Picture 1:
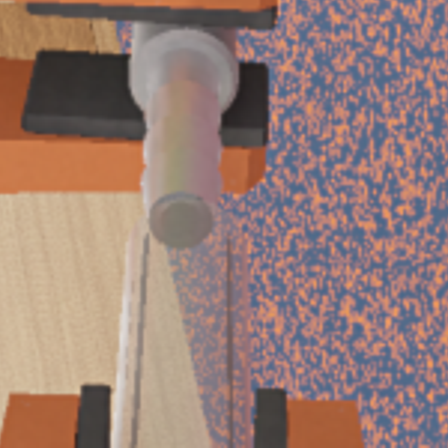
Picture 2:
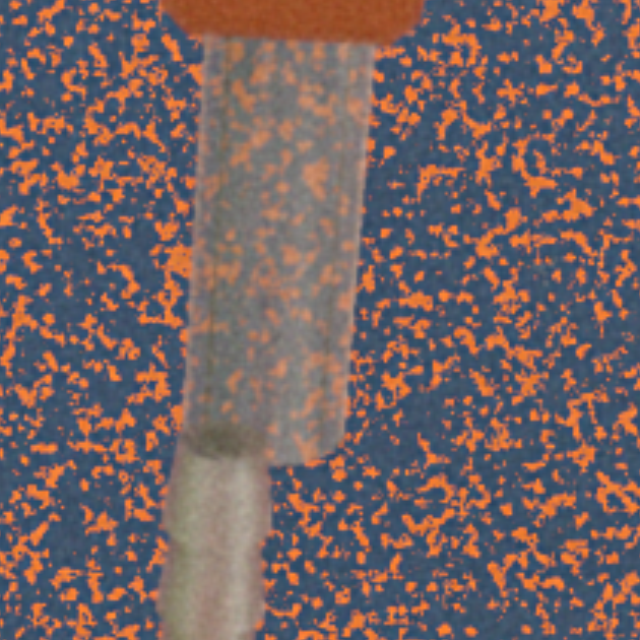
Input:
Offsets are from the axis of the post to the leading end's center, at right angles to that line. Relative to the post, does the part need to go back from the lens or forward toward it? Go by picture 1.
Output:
Forward toward the lens, 2.4 mm.

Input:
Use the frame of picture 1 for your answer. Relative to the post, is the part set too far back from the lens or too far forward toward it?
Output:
Too far back from the lens, 2.4 mm.

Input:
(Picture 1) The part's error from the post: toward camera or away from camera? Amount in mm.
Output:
Away from camera, 2.4 mm.
